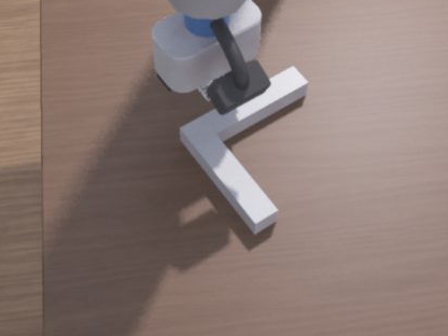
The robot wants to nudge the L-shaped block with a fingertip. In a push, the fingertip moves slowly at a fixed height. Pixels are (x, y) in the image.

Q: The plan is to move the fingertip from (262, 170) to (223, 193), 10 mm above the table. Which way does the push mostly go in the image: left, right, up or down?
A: left

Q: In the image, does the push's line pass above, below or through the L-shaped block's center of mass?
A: Below it

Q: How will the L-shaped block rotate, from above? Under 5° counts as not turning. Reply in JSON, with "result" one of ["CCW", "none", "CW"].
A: {"result": "CW"}
